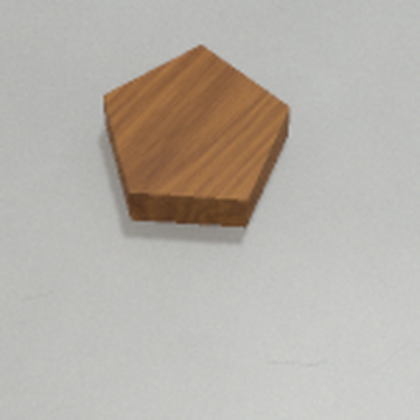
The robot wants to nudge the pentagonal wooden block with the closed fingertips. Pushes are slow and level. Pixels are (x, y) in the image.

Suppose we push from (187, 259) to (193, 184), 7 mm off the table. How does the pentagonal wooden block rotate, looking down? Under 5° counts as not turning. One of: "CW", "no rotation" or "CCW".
no rotation
